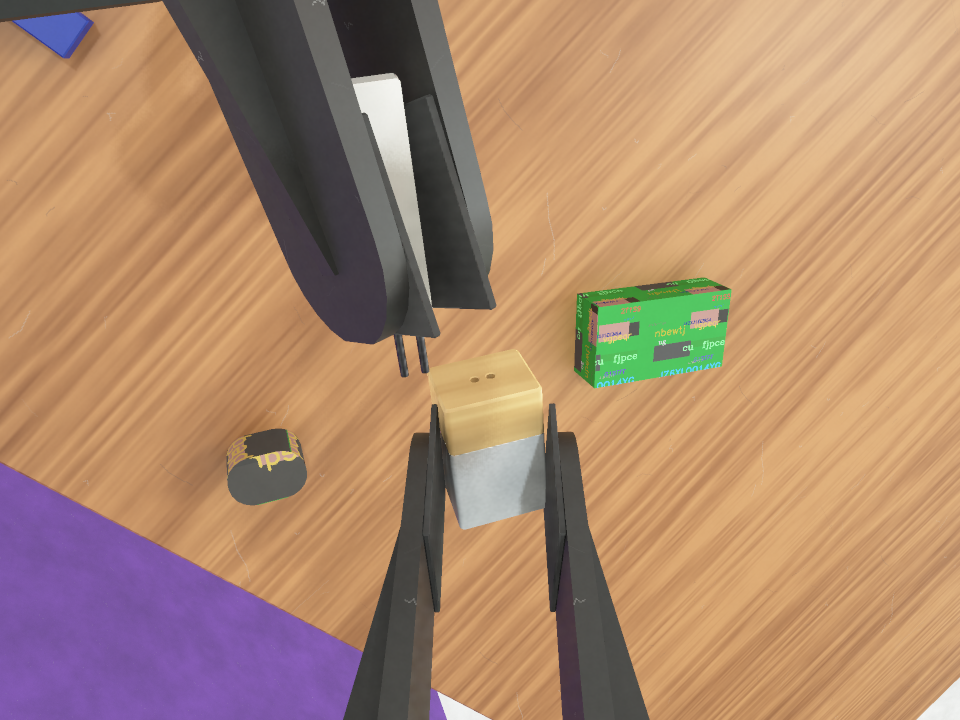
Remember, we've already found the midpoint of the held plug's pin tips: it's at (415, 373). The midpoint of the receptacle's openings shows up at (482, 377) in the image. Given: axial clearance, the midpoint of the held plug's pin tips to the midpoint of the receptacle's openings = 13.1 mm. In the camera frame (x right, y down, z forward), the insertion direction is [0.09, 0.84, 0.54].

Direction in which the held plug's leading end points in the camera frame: [0.09, 0.84, 0.54]
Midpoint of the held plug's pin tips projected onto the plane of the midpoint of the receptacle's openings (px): (428, 455)
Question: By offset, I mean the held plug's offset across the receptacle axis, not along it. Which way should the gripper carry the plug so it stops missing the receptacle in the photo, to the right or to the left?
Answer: It should carry it to the right.
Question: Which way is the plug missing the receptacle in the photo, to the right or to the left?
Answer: It's missing it to the left.
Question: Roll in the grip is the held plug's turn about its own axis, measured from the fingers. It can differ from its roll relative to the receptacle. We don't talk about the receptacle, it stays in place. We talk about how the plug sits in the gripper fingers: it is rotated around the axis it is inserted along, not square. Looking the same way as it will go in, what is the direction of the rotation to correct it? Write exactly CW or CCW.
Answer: CCW
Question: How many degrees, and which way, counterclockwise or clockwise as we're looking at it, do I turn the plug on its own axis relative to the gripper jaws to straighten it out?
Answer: 29 degrees counterclockwise
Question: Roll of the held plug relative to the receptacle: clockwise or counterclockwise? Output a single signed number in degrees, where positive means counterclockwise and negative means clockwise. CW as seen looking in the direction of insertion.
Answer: -4
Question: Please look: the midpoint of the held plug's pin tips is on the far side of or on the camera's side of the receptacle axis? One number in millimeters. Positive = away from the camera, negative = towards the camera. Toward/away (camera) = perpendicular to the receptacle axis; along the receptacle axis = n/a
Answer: -16.5
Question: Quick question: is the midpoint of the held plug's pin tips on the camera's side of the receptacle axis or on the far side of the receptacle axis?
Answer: Camera's side
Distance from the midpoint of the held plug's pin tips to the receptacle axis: 18.8 mm
